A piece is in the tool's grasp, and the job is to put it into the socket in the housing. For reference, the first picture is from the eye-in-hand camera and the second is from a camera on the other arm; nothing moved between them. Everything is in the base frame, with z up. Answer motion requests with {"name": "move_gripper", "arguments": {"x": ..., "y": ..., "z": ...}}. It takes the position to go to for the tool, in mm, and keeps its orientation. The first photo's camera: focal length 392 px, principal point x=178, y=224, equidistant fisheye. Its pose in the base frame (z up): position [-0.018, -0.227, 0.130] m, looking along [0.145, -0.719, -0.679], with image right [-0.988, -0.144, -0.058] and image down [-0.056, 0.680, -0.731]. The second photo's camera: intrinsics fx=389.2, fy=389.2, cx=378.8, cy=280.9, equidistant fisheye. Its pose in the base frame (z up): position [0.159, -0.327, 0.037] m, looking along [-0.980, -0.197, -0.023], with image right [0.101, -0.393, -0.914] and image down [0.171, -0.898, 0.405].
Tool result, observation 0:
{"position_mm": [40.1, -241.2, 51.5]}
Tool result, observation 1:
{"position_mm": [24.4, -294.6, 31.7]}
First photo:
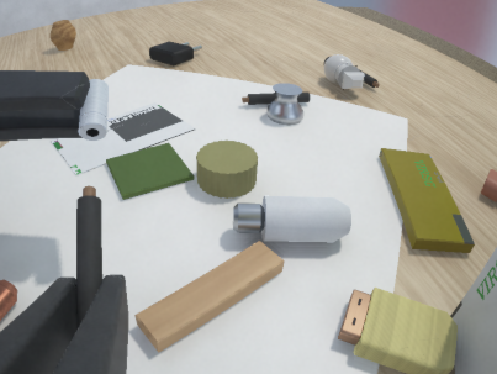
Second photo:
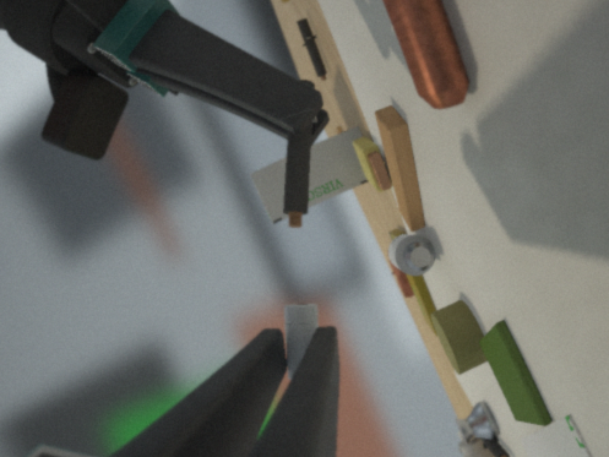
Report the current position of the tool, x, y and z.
[24.4, -294.6, 31.7]
